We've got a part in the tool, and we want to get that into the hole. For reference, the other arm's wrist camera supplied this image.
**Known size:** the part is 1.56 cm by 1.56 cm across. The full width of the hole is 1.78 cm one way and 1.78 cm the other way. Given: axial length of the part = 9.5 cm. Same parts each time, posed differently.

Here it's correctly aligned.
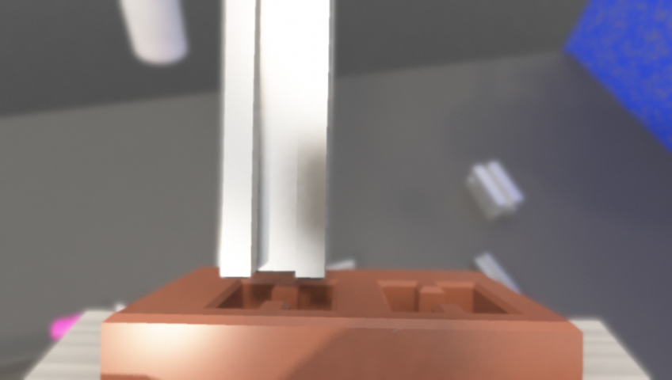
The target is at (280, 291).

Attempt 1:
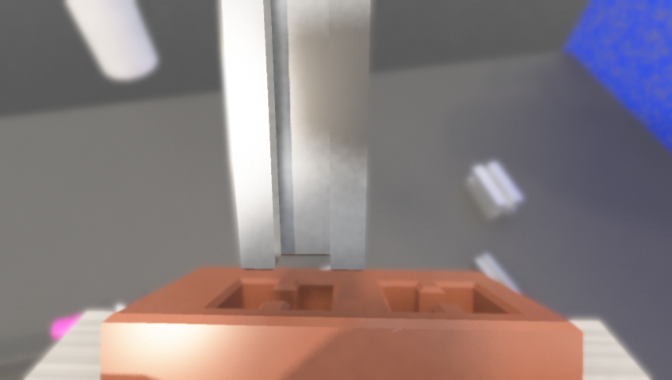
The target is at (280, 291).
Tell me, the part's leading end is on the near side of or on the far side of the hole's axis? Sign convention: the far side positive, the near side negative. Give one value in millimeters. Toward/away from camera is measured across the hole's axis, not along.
-10.1
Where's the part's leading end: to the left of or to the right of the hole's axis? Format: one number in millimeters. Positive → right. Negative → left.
4.2
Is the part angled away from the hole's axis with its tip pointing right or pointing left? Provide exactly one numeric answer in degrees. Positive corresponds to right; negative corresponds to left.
2
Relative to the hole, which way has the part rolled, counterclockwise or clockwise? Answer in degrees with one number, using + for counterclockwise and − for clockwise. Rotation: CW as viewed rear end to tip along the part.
0
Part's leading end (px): (308, 247)
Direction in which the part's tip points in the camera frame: [0.00, 0.97, 0.26]

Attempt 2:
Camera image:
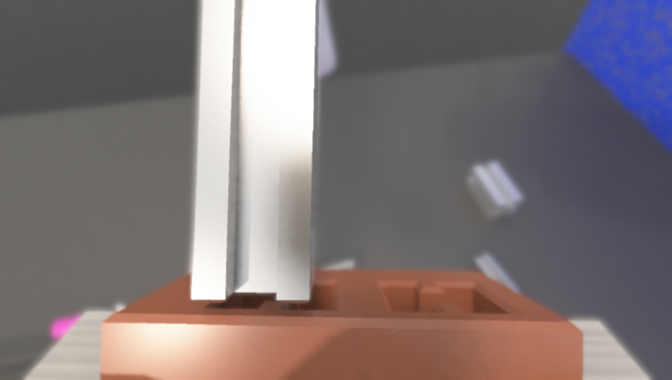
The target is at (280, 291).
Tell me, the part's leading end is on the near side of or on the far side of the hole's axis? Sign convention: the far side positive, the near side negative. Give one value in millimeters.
-6.1
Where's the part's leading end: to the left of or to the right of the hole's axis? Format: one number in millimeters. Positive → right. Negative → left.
-3.1
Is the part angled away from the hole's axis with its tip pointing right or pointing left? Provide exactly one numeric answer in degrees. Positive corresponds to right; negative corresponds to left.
0
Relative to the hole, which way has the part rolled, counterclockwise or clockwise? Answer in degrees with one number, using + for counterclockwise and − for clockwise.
2
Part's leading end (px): (261, 291)
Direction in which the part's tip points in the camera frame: [-0.02, 1.00, -0.06]

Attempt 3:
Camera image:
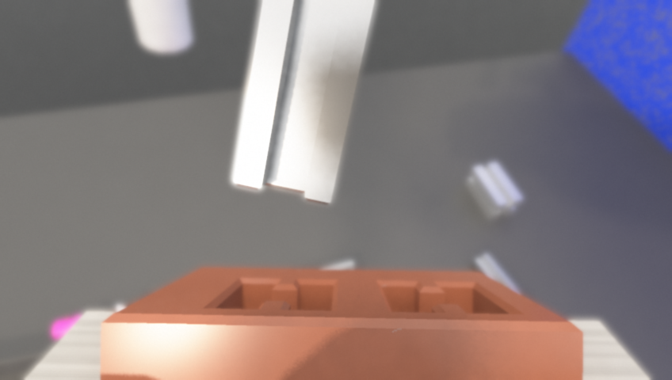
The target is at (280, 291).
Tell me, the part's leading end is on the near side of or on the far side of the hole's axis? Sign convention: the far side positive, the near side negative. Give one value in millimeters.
1.8
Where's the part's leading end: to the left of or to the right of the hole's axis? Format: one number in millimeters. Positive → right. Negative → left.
1.3
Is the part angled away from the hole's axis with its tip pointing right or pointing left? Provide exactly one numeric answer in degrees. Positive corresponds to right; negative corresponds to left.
-9
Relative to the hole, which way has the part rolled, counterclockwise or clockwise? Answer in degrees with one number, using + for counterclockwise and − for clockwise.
0
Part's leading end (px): (289, 186)
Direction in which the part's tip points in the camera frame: [-0.21, 0.96, 0.21]

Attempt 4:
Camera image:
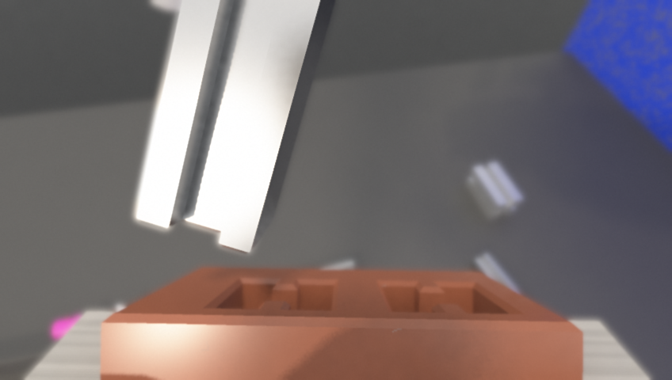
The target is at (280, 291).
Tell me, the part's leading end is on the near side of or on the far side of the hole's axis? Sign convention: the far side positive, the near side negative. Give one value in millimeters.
-4.8
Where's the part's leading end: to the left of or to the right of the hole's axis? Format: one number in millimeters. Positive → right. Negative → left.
-10.8
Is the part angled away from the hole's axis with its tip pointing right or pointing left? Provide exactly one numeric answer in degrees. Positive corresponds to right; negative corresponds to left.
-13
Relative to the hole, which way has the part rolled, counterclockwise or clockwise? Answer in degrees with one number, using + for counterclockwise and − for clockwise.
1
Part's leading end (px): (213, 223)
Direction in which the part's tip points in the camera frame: [-0.30, 0.94, 0.19]

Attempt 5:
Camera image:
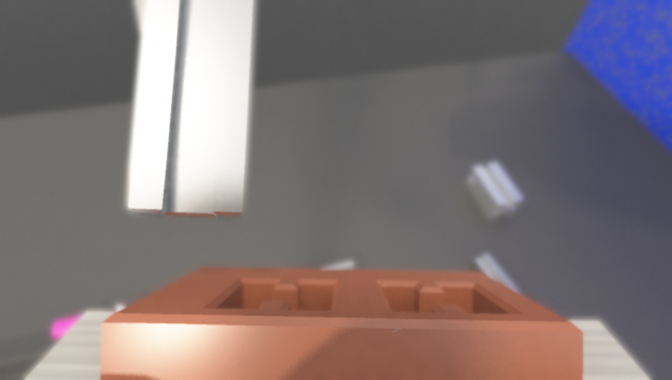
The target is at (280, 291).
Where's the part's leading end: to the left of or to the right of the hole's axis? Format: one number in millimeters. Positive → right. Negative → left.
-14.6
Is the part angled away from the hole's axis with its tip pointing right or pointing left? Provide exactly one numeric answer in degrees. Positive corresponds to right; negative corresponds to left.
-2
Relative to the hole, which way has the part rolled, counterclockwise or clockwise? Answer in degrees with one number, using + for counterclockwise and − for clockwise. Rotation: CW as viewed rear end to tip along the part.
16
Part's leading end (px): (192, 217)
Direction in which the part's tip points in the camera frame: [-0.02, 0.99, -0.14]

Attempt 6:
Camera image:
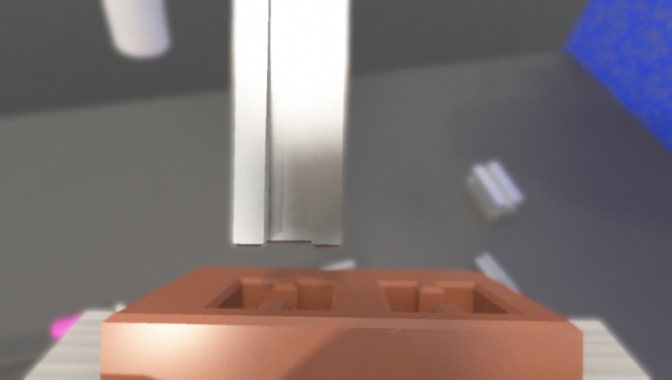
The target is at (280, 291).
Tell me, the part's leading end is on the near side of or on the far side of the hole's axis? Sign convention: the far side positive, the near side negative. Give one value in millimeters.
-2.8
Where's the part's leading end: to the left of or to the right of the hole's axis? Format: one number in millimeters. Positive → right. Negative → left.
1.7
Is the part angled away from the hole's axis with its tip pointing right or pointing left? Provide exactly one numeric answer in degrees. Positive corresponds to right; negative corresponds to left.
0
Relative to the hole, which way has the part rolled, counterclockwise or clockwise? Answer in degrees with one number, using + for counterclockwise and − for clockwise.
3
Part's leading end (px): (291, 241)
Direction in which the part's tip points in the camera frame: [-0.01, 1.00, -0.01]

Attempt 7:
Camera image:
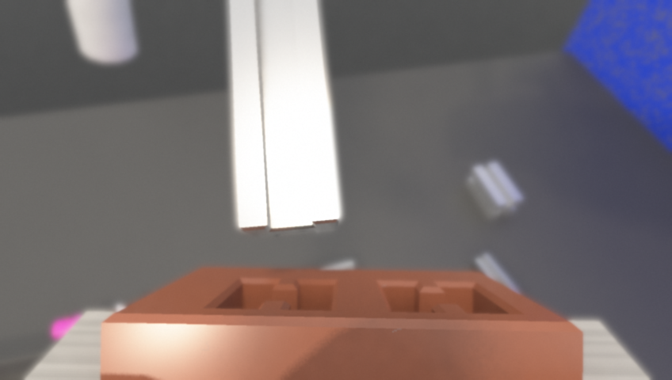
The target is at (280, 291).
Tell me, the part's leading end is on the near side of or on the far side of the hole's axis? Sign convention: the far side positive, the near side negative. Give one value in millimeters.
1.1
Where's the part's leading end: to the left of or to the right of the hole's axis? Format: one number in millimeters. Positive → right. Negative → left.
2.1
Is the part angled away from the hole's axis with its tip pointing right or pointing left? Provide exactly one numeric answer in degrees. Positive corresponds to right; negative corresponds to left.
5
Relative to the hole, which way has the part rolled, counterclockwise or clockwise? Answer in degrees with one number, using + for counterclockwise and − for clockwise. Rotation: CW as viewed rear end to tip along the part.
2
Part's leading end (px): (294, 231)
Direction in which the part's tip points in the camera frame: [0.10, 0.97, -0.21]
